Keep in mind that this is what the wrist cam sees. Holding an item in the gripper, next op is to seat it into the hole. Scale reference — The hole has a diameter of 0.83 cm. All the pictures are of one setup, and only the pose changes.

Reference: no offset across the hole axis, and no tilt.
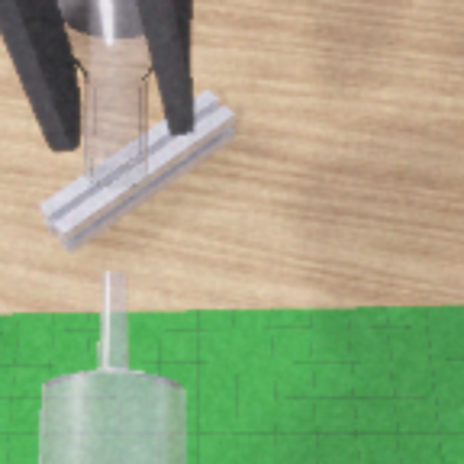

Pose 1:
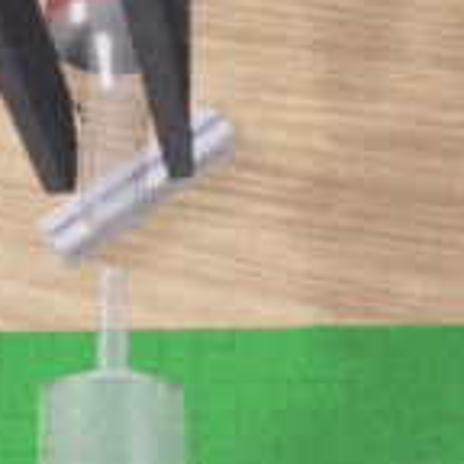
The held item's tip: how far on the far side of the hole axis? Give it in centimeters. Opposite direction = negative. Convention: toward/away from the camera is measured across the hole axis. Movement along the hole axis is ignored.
-0.21
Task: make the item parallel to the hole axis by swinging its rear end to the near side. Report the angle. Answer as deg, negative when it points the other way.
4
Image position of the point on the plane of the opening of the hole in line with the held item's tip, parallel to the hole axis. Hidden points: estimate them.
[113, 215]

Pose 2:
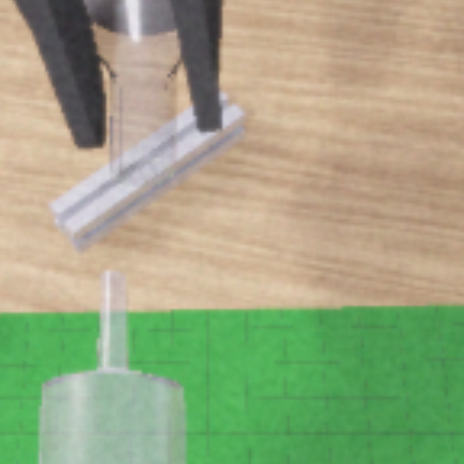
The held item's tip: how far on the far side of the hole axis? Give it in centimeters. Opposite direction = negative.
0.12
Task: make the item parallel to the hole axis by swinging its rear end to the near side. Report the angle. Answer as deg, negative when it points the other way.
0
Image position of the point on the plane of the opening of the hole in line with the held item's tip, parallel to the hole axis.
[115, 176]

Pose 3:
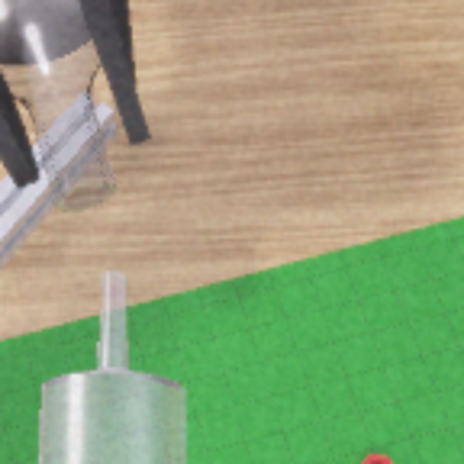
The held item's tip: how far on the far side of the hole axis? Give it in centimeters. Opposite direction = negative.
-0.14
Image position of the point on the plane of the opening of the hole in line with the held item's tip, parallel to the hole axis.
[91, 192]

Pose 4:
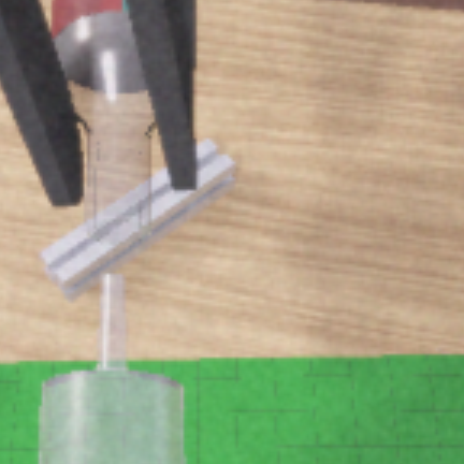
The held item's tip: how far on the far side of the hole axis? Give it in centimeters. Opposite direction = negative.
0.08
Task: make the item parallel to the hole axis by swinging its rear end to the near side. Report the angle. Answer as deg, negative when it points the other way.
0
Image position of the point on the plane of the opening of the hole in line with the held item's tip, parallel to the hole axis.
[114, 233]

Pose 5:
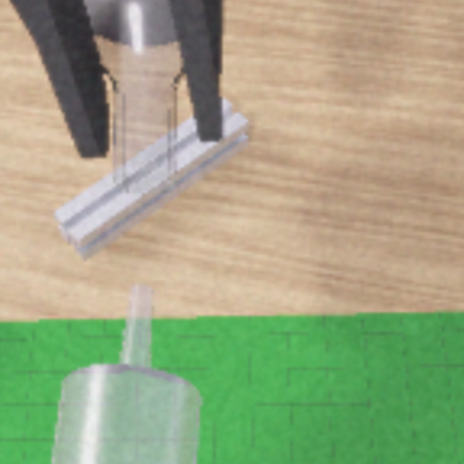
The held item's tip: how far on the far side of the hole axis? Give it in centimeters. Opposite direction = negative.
0.64
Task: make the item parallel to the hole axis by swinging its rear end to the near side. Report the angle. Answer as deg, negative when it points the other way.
-9
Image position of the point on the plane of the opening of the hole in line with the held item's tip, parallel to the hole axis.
[142, 197]

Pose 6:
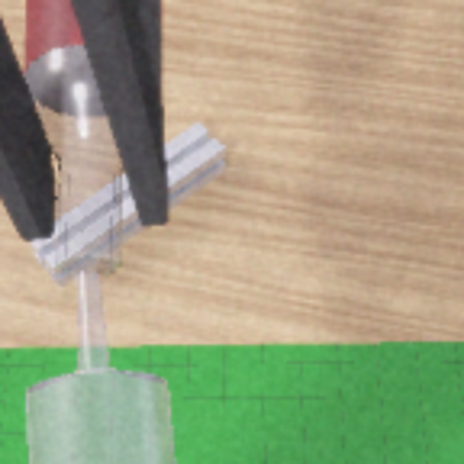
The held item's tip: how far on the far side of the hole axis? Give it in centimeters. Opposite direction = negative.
-0.36
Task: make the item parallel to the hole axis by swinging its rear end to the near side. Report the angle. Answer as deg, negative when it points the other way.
-1
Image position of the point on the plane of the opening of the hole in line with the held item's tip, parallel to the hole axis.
[88, 259]

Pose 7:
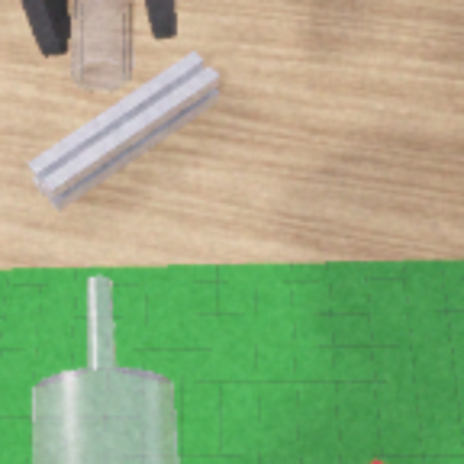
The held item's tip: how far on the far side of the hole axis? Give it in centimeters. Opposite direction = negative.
-0.13
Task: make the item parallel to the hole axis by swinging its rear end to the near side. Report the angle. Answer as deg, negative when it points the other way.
-5
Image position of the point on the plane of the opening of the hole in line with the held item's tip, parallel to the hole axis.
[102, 73]
